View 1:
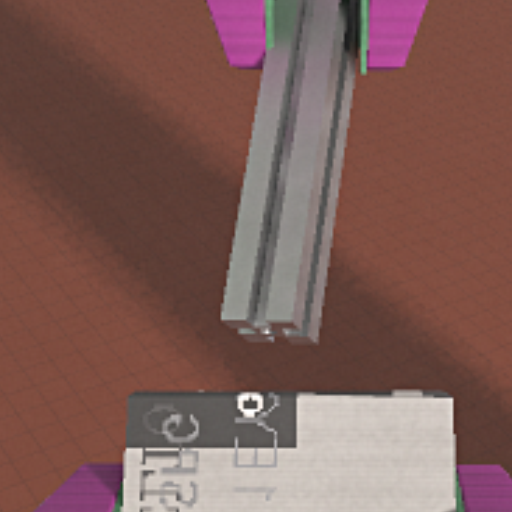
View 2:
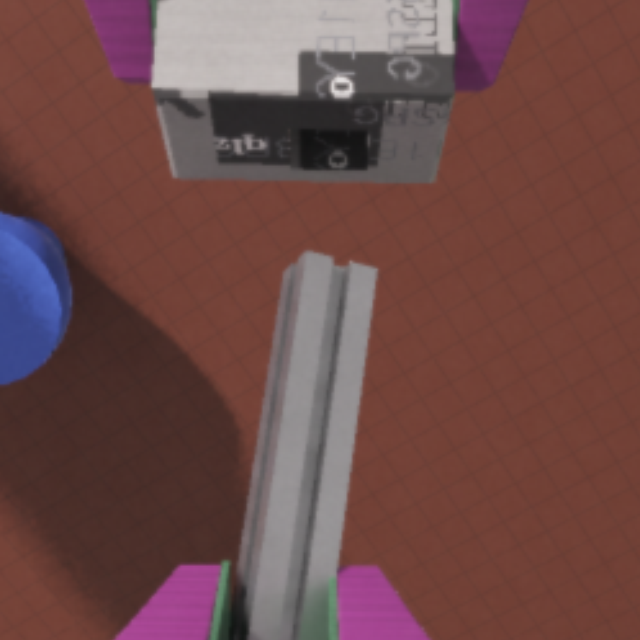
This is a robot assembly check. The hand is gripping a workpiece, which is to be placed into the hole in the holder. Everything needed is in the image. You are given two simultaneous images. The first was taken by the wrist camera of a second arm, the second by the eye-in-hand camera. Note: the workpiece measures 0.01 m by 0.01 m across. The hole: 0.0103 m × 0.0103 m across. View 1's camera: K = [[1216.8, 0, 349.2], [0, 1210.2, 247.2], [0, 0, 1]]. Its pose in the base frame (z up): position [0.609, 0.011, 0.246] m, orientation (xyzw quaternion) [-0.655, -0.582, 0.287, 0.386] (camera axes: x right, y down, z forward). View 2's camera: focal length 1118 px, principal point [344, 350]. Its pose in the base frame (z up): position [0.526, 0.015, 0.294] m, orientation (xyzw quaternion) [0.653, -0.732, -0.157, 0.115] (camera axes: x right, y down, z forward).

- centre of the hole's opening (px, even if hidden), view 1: [266, 405]
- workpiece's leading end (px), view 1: [269, 332]
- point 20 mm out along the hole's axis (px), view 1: [269, 247]
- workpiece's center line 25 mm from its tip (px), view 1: [295, 162]
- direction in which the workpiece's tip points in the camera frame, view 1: [-0.13, 0.93, -0.34]
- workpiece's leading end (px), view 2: [329, 269]
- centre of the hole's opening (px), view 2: [329, 150]
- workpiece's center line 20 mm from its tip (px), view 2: [308, 413]
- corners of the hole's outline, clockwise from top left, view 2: [288, 129], [371, 130], [367, 170], [290, 169]
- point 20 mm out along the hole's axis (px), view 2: [327, 294]
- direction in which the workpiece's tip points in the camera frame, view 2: [0.13, -0.96, 0.26]
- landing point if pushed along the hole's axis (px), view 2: [330, 193]
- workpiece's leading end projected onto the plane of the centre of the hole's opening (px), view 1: [267, 418]

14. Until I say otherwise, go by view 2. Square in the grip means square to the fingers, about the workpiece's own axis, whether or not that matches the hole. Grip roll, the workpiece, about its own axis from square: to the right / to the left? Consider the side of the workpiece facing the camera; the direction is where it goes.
right

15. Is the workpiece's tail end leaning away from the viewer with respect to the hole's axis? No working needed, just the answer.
yes

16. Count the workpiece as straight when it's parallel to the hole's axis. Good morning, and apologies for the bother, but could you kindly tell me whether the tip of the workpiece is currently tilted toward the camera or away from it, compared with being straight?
Toward

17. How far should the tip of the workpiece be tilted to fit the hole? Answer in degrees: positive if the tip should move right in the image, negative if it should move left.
-7°

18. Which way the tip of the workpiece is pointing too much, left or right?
It points too much to the right.

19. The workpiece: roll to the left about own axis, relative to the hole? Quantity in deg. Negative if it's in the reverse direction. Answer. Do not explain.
-19

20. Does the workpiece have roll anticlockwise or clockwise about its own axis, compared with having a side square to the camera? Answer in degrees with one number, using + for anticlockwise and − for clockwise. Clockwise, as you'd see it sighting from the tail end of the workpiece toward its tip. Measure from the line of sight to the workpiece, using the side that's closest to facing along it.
-17

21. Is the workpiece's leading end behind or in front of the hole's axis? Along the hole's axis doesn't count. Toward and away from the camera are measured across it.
behind

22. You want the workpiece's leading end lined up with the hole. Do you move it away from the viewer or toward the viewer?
toward
